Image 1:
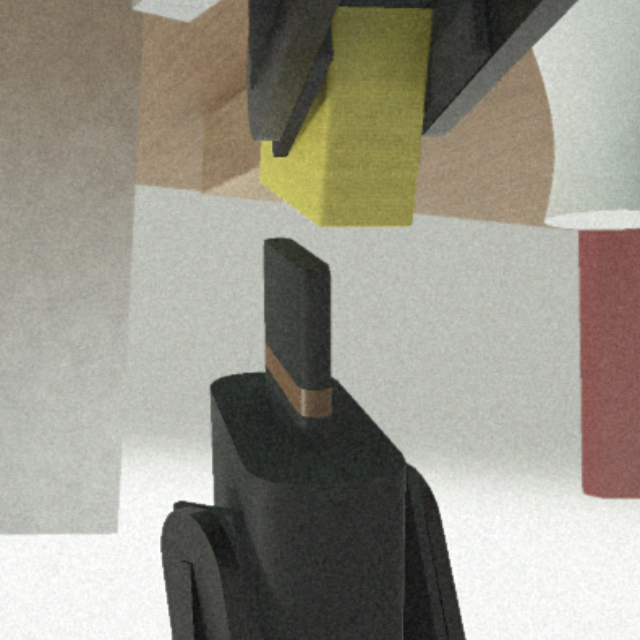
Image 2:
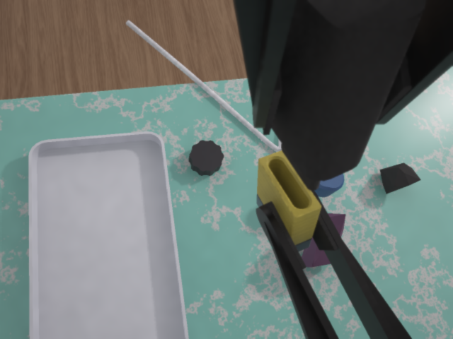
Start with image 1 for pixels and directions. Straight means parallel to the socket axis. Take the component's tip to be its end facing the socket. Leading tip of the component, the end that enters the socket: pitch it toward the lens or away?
Toward the lens
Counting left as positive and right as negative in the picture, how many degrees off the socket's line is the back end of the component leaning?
-4°
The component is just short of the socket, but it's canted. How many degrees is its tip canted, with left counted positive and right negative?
+4°
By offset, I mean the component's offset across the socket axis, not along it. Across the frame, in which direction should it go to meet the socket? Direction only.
right
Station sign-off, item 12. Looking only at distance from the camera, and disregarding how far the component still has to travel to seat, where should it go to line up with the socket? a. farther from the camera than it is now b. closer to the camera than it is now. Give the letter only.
a
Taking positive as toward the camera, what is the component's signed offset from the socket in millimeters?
+1.3 mm
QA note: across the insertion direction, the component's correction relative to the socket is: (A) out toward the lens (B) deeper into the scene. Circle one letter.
B
